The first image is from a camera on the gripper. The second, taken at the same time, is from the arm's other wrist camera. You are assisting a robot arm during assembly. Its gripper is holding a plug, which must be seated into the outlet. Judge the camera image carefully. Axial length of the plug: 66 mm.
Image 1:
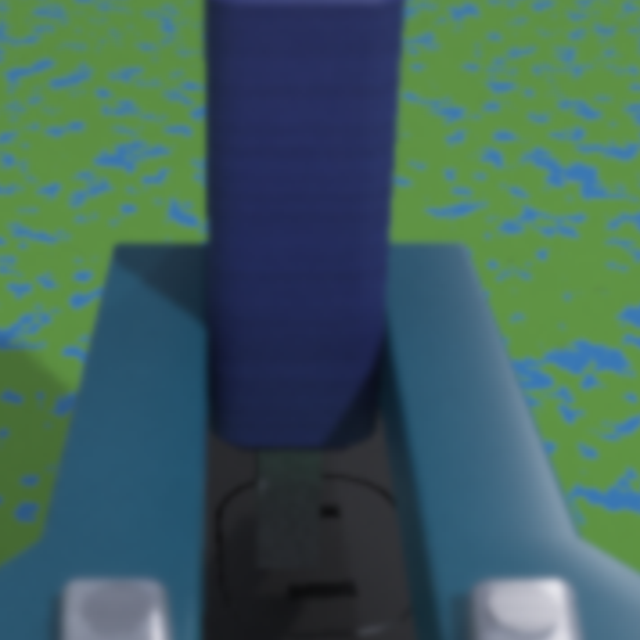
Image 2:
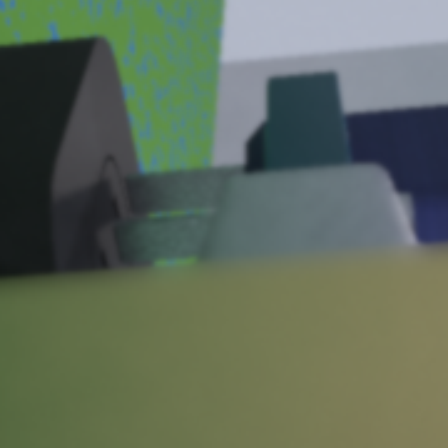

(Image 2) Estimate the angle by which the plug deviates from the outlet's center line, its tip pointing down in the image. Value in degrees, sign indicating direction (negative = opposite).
0

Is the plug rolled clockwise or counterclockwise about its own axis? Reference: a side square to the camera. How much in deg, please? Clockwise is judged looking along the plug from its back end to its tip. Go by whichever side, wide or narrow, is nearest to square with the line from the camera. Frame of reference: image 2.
Counterclockwise, 31 deg

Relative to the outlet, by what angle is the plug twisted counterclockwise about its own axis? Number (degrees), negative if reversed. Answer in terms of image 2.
-4
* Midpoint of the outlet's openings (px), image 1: (315, 550)
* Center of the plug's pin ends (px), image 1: (285, 526)
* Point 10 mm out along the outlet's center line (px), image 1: (318, 476)
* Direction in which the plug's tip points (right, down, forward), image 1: [0.00, 0.86, 0.51]
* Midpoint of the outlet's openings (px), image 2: (113, 244)
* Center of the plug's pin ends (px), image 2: (122, 217)
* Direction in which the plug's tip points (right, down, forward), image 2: [-1.00, 0.08, 0.05]
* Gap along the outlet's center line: 1.7 mm
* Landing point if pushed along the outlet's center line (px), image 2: (111, 218)
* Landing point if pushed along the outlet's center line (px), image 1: (285, 538)

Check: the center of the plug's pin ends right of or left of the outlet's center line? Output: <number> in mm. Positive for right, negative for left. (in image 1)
-3.3
